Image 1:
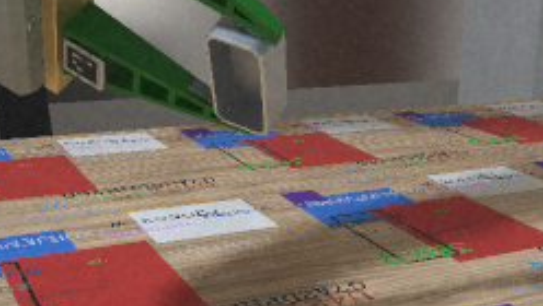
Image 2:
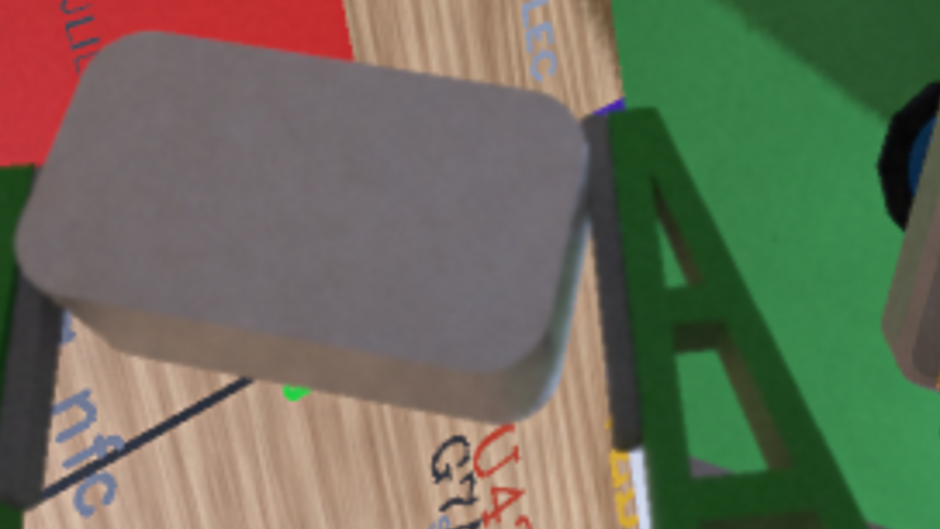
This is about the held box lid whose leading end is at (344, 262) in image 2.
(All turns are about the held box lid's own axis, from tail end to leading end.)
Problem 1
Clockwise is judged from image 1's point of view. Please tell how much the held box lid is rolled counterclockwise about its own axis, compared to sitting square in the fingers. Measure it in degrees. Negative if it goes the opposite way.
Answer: 16

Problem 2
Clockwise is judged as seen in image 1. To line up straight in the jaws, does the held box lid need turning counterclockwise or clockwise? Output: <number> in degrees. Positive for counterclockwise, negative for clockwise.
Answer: -16

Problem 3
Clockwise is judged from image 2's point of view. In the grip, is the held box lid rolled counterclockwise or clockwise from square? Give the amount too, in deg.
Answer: Clockwise, 16 deg

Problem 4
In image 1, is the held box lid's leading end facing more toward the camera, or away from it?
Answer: Toward

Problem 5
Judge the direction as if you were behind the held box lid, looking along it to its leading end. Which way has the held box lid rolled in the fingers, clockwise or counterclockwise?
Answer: Clockwise
